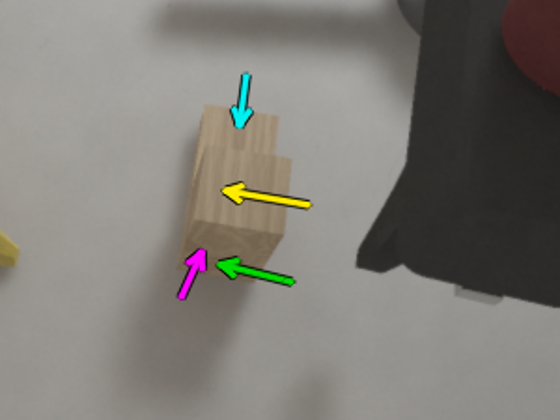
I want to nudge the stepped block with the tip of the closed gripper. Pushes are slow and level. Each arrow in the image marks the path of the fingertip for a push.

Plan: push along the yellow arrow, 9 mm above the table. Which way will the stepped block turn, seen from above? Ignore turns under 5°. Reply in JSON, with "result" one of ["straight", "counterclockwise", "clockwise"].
{"result": "counterclockwise"}

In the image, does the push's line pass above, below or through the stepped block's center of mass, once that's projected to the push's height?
Above it

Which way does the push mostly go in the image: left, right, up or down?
left

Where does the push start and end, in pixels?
From [307, 204] to [226, 190]
